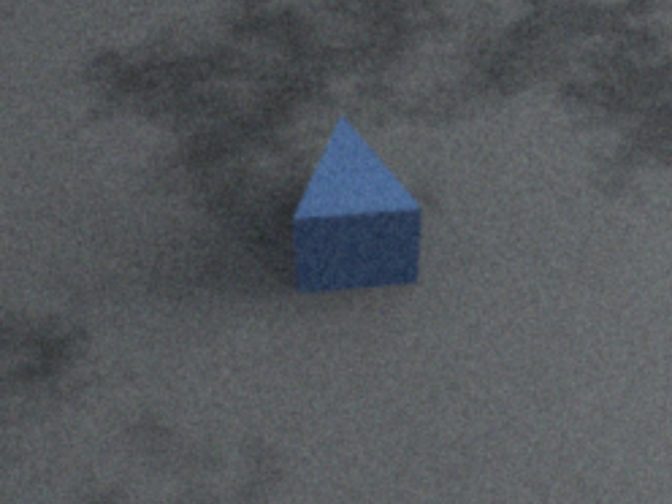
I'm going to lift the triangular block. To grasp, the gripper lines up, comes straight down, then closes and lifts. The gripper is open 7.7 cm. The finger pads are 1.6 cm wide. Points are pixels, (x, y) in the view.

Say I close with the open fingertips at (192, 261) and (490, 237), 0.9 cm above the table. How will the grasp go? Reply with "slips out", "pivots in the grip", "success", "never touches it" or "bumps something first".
success
